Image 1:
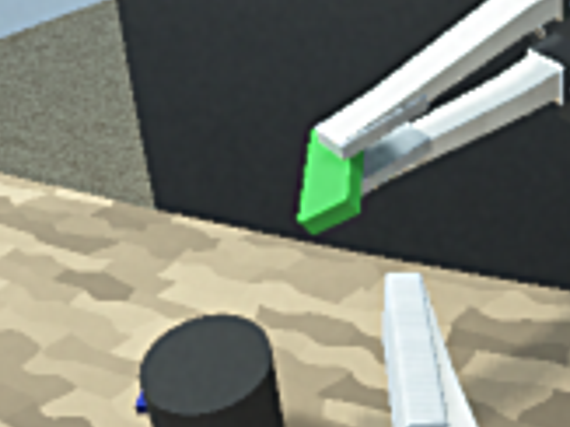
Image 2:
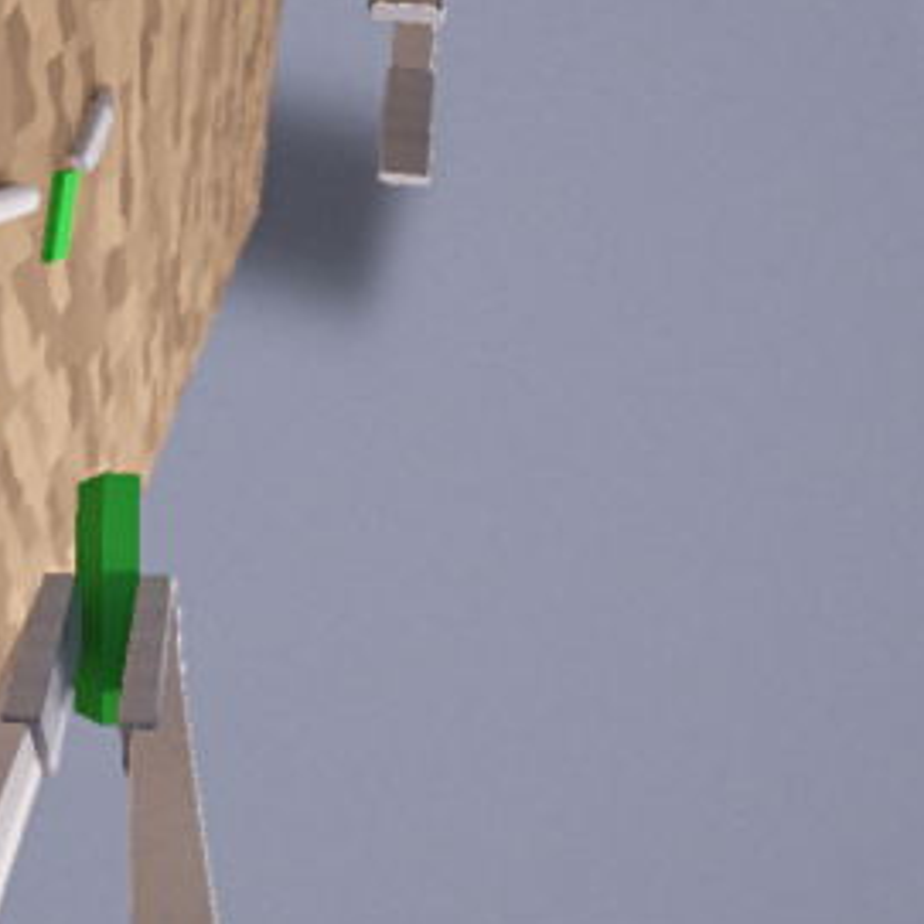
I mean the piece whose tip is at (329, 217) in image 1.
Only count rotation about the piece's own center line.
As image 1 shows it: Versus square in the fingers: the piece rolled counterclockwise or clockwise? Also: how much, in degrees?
27.1° counterclockwise

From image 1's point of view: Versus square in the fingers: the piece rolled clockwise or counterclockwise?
Counterclockwise

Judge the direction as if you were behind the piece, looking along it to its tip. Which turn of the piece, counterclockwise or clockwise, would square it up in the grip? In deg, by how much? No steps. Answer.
27.1° counterclockwise

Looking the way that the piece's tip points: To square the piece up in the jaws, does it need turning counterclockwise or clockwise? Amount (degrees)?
27.1° counterclockwise
